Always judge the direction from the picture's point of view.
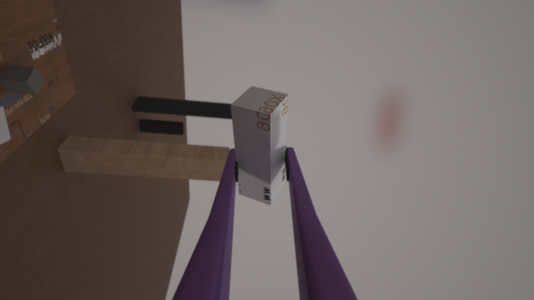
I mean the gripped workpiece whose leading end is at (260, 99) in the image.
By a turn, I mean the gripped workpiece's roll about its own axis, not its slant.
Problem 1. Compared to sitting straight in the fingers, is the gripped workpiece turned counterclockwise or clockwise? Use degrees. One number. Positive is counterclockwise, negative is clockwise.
-27
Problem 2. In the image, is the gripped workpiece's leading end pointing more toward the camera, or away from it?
Toward
